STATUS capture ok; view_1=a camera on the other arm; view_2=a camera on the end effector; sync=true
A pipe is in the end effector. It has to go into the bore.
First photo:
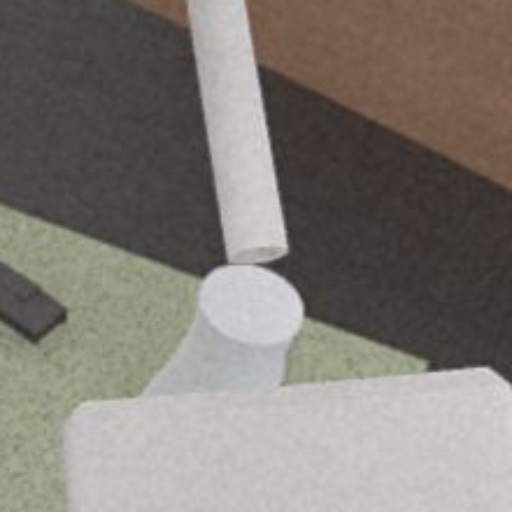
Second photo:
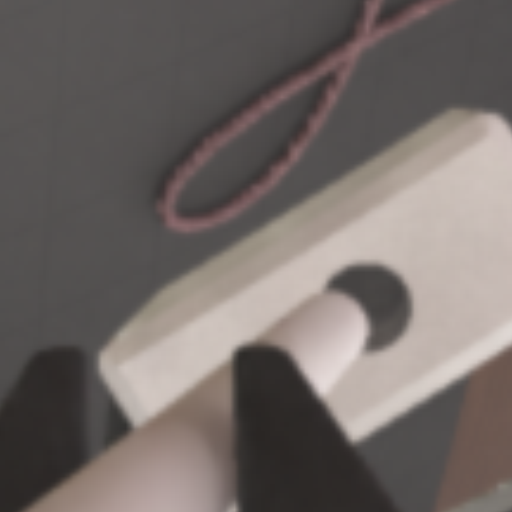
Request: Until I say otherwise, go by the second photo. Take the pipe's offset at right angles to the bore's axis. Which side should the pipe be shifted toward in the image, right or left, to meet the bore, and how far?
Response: Right, 3.2 mm

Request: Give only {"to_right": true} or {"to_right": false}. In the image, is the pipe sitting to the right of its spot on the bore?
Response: {"to_right": false}

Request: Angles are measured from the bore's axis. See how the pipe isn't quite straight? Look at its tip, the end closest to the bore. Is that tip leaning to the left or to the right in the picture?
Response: Right
